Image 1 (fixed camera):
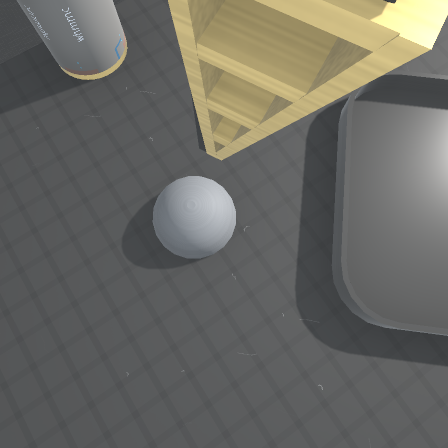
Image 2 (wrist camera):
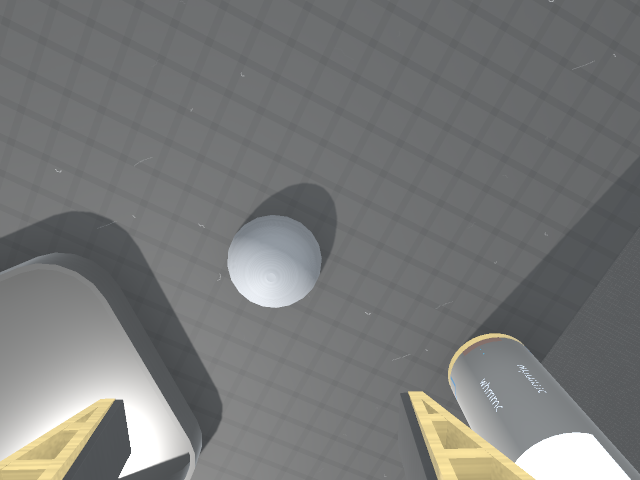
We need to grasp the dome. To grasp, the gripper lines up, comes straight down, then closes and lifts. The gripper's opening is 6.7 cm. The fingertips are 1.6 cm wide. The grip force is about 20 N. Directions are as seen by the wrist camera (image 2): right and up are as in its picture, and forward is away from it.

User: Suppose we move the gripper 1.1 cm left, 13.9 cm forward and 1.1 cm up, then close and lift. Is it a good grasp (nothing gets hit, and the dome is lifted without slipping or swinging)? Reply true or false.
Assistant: false

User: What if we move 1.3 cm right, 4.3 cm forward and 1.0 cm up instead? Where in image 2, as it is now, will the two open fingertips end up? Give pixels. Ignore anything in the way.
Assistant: (219, 344) and (413, 340)
